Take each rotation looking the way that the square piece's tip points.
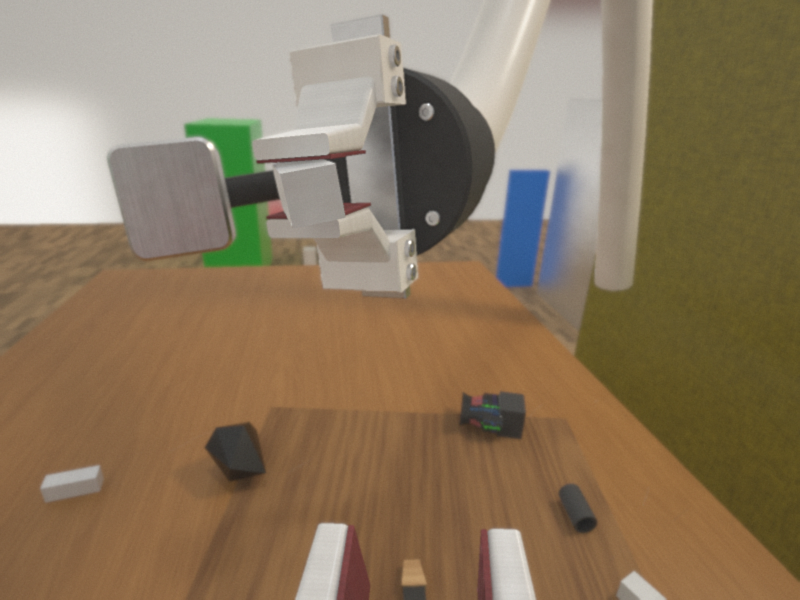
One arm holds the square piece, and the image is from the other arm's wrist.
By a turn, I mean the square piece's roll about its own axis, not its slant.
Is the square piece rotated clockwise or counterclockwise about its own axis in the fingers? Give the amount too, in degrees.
clockwise, 4 degrees
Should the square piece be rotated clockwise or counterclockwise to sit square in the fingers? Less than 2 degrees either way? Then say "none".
counterclockwise
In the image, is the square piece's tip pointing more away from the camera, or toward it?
toward
